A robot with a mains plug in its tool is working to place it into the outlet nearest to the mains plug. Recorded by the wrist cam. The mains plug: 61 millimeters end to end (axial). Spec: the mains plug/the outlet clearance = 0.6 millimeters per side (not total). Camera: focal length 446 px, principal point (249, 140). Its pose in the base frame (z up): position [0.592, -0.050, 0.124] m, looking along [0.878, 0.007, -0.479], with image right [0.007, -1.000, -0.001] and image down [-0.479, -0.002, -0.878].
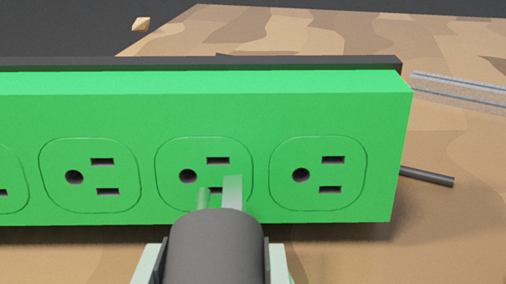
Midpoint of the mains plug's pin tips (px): (220, 190)
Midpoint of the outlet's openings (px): (204, 176)
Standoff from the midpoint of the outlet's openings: 6 mm
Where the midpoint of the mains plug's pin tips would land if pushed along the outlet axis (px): (221, 179)

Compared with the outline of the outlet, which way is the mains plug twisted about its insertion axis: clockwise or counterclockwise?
It's twisted counterclockwise.

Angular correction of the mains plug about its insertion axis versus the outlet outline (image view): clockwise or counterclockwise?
clockwise

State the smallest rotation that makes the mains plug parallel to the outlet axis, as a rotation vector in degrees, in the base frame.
[0, 11, 1]

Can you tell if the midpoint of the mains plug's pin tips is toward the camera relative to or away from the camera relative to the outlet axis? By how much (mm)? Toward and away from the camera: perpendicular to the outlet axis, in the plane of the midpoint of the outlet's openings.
1 mm away

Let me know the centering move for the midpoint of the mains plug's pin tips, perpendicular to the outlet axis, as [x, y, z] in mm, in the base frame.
[-0.1, 6.0, 1.6]

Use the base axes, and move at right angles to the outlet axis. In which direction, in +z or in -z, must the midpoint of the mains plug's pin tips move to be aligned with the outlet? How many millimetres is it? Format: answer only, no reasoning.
2 mm +z

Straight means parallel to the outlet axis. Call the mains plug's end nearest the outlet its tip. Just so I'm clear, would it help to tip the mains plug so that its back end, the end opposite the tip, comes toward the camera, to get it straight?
Yes

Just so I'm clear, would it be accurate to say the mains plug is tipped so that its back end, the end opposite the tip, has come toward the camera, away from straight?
No

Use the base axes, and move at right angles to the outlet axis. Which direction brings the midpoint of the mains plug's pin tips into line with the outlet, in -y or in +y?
+y
